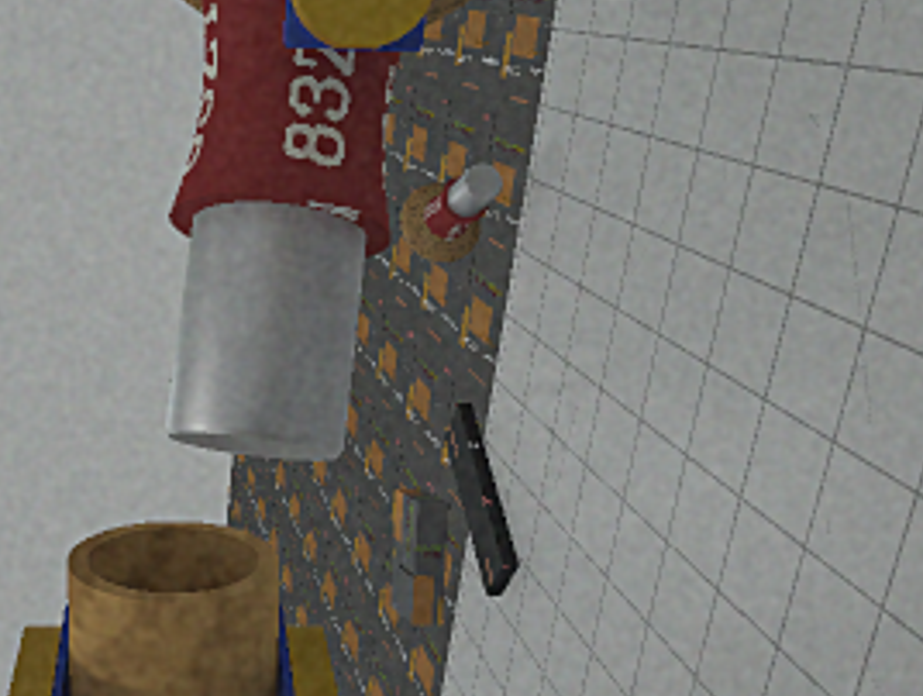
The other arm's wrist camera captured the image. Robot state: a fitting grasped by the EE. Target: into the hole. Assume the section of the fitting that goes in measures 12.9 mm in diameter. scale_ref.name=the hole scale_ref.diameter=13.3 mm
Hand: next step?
Swing the fitting's tail end 7° left and 22° towards the camera, pivoting on its leading end. Move the fitting 5.8 mm left and 3.9 mm away from the camera. Then guide it straight in.
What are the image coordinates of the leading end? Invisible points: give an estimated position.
[252, 447]
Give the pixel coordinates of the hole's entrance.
[173, 558]
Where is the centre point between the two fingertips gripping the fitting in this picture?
[324, 62]
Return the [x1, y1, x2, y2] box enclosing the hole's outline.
[87, 527, 259, 592]
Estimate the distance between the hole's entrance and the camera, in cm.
8.9 cm
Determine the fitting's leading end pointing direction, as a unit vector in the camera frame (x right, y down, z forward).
[-0.13, 0.98, -0.17]
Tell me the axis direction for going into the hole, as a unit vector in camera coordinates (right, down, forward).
[0.00, 0.98, 0.22]
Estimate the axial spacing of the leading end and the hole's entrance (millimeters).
10.1 mm
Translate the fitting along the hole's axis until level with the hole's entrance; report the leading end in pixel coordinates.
[250, 579]
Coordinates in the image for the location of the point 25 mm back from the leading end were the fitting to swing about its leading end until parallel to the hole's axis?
[257, 88]
